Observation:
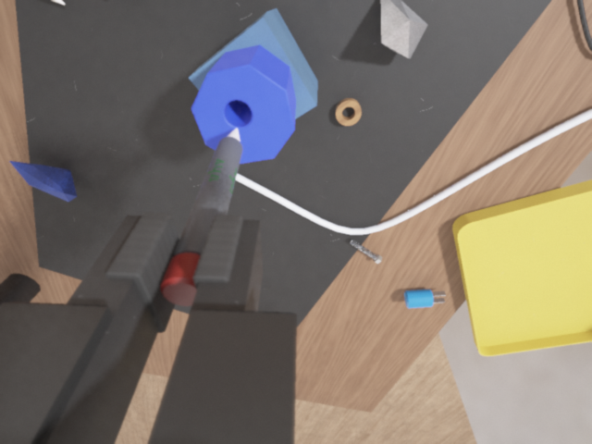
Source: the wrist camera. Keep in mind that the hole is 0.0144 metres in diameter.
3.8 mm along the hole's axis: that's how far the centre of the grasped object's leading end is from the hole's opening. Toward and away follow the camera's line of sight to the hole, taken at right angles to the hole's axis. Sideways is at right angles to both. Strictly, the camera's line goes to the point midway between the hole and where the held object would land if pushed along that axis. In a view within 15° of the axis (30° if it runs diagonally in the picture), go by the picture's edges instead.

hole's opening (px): (237, 114)
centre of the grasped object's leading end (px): (236, 129)
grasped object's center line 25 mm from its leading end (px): (229, 151)
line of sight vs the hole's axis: 24.2°
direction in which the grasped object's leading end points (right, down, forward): [-0.01, -0.63, 0.78]
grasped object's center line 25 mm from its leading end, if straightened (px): (227, 152)
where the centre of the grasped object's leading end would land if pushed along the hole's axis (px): (237, 126)
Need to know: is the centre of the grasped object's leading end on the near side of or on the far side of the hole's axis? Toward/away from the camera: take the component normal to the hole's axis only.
far side
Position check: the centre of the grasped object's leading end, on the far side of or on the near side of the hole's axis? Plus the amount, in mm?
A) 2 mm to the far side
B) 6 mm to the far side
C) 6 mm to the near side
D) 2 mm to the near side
B
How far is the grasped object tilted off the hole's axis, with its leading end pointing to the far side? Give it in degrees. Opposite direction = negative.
1.4
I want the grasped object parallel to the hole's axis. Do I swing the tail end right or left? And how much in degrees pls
1.5° left
